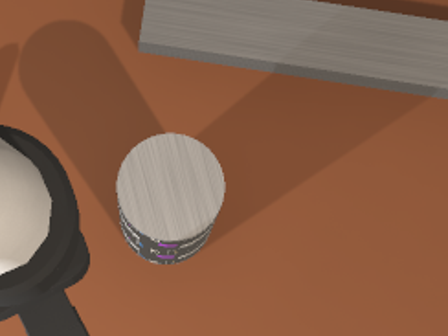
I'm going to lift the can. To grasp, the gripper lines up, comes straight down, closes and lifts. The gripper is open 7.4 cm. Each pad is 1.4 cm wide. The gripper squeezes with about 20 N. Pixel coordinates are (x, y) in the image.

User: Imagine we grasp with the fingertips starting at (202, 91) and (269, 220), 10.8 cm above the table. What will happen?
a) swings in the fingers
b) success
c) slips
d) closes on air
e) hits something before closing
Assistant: d
